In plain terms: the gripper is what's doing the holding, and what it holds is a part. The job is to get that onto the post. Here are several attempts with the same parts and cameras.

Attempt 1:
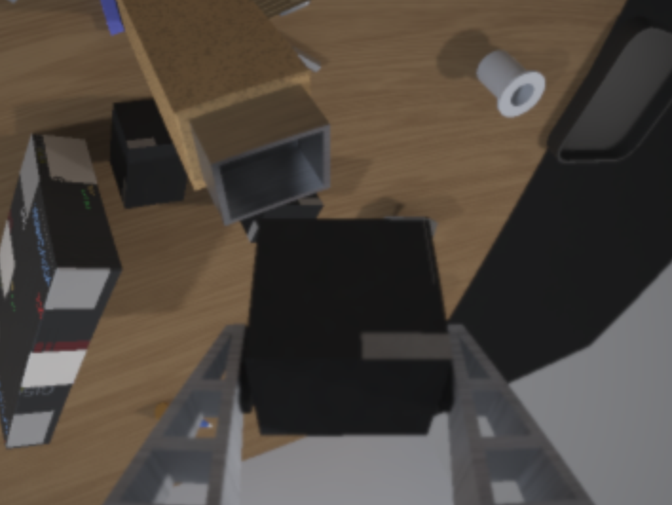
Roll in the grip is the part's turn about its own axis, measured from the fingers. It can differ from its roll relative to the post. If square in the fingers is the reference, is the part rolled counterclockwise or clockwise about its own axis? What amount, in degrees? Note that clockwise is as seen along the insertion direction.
0 degrees
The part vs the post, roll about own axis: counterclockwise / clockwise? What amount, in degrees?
clockwise, 2 degrees
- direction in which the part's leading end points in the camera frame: [0.00, -0.83, 0.56]

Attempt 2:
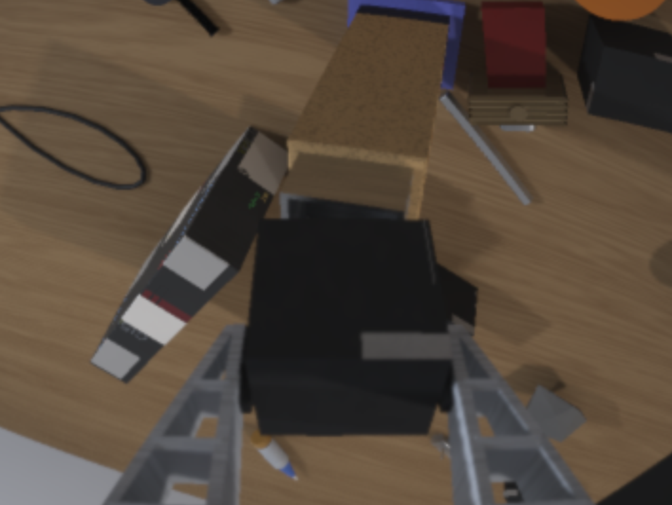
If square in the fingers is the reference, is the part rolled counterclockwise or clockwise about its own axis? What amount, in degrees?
0 degrees
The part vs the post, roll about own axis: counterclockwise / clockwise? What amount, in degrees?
0 degrees
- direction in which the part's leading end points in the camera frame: [0.00, -0.83, 0.56]

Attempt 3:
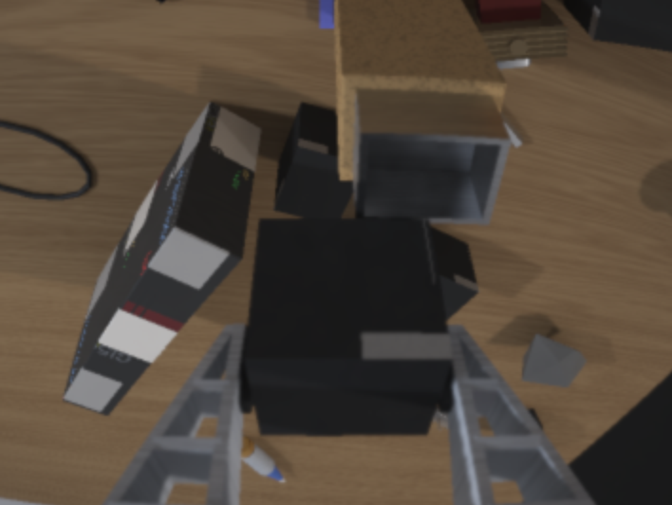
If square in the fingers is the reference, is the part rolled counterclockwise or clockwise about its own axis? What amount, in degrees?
0 degrees
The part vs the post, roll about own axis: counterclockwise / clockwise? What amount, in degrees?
0 degrees
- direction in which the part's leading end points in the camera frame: [0.00, -0.83, 0.56]

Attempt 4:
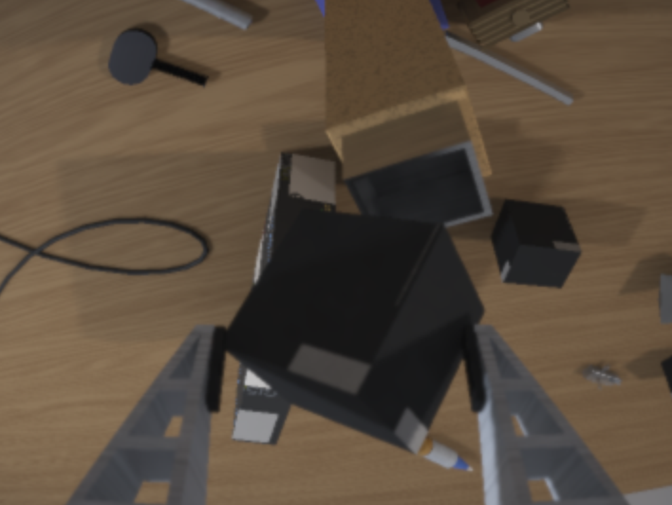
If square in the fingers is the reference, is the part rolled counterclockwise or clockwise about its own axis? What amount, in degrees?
counterclockwise, 32 degrees
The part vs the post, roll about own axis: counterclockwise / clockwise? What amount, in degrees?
counterclockwise, 4 degrees
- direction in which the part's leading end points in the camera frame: [0.47, -0.85, 0.24]

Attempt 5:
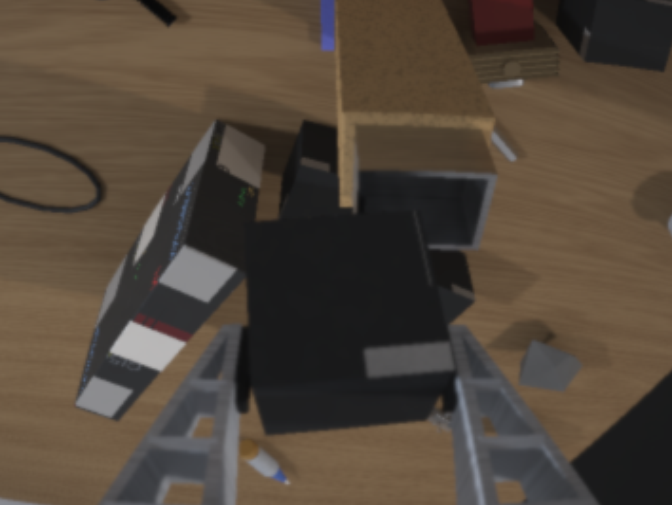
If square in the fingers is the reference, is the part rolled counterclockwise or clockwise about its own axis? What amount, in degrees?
0 degrees
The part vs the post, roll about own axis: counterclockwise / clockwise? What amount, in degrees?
0 degrees
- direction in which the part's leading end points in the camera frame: [-0.10, -0.91, 0.41]

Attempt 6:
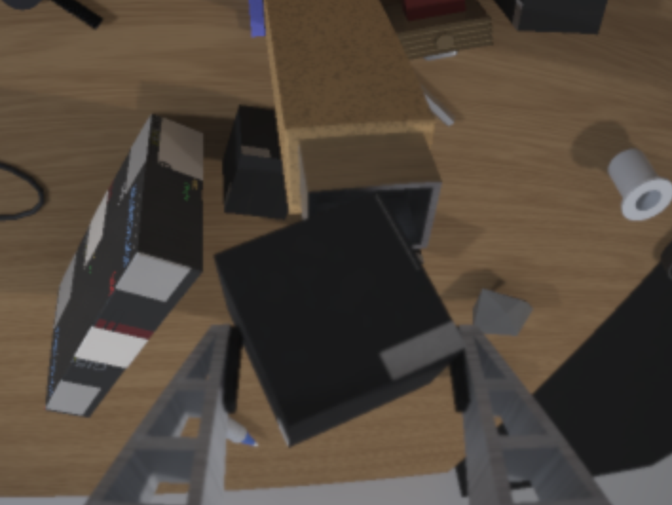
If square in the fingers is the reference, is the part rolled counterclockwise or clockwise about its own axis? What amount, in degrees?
clockwise, 4 degrees
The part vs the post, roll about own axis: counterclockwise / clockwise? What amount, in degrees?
counterclockwise, 1 degree
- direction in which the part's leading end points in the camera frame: [-0.42, -0.88, 0.23]

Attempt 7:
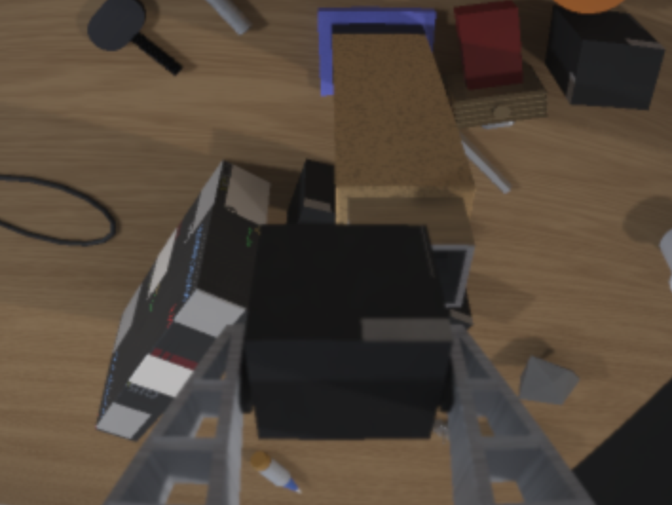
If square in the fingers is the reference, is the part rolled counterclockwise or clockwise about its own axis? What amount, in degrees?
0 degrees
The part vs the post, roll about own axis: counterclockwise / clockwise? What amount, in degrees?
clockwise, 2 degrees
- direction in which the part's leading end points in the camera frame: [0.00, -0.73, 0.68]

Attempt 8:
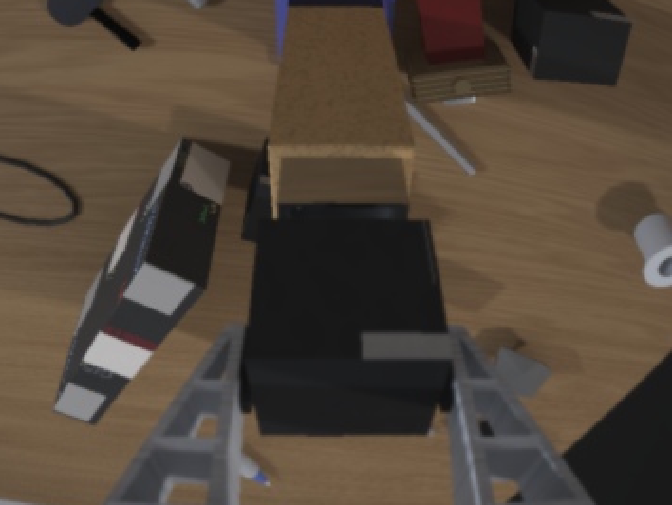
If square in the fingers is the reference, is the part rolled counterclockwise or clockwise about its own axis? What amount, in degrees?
0 degrees
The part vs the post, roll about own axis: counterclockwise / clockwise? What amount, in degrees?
0 degrees
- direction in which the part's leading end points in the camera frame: [0.00, -0.83, 0.56]
